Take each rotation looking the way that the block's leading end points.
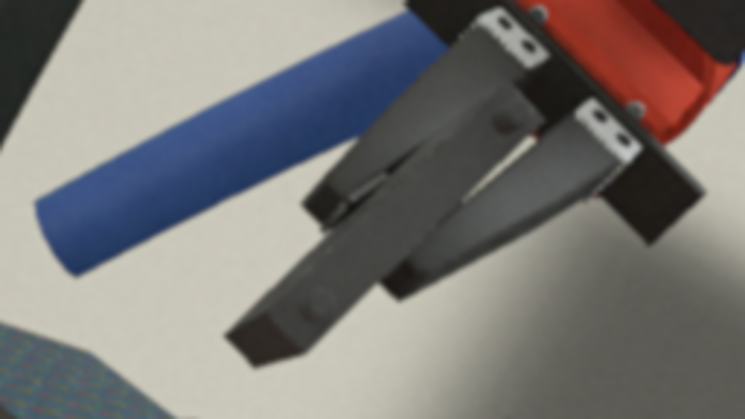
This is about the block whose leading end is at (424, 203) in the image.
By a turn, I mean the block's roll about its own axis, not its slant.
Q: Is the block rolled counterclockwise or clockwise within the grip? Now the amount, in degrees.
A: 0 deg
